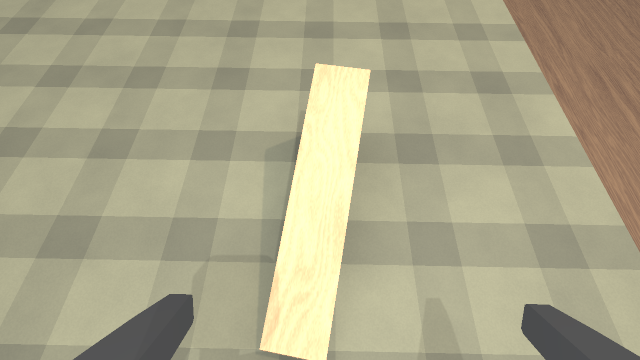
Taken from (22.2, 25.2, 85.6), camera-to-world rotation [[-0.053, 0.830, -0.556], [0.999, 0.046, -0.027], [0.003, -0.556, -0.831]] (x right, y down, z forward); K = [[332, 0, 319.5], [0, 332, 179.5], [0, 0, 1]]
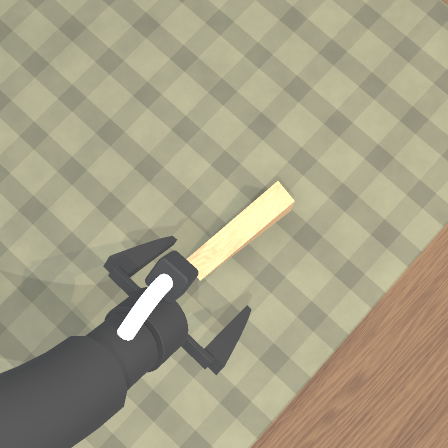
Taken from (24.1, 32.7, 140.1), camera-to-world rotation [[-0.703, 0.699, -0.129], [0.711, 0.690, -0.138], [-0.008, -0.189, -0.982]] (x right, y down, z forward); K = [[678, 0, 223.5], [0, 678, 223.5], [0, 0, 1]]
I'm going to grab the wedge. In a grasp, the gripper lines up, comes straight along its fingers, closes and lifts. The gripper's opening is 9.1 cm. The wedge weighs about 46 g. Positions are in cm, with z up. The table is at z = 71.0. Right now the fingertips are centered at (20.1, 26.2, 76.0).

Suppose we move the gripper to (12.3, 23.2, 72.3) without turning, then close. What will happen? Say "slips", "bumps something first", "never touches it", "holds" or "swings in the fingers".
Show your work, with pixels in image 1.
Open fingertips: (198, 159) and (379, 163)
Their height above the table: 1.3 cm
Way in: clear.
The fingers overlap it by 2.5 cm from their tips.
Width at the pads: 2.6 cm
Once gripped, the pads press on it head-on.
Weight: about 46 g
Center of mass: (326, 175)
The pads can hold that.
Answer: holds

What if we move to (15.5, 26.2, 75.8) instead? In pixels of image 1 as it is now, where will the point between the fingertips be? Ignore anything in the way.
(355, 178)

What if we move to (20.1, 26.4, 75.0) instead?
(360, 321)

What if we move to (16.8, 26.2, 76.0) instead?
(356, 208)
